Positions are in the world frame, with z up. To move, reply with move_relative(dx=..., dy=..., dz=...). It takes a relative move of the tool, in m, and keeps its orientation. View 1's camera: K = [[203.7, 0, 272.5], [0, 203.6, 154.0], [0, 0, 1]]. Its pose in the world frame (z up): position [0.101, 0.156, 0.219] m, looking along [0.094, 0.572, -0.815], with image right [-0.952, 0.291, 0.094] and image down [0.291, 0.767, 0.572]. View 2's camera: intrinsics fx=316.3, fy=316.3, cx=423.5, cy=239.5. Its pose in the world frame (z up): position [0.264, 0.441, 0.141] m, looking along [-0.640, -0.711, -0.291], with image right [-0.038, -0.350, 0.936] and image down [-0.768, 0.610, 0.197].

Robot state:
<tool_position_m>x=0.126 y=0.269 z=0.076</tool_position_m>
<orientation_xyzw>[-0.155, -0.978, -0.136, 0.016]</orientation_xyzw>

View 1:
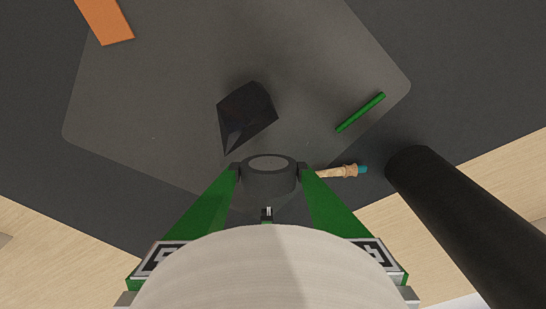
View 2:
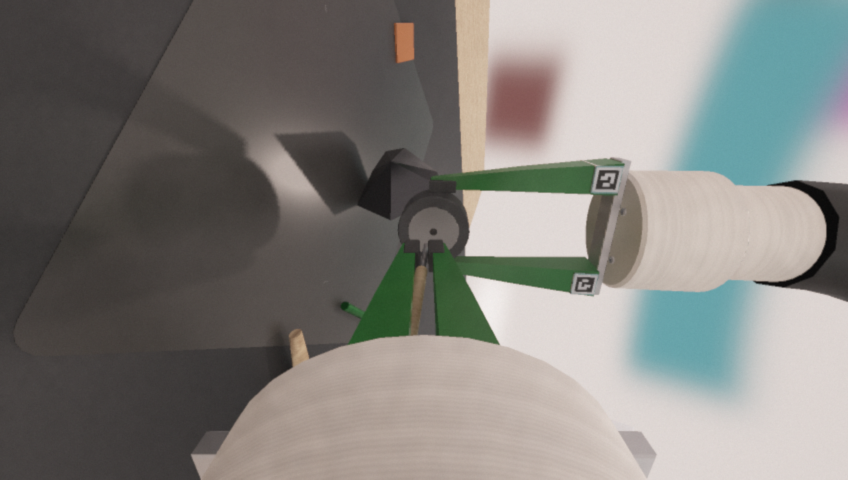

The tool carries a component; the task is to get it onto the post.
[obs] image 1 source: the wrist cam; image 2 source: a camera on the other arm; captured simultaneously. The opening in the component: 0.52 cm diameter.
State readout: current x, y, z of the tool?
x=0.126 y=0.269 z=0.076

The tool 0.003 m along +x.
move_relative(dx=0.003, dy=0.000, dz=0.000)
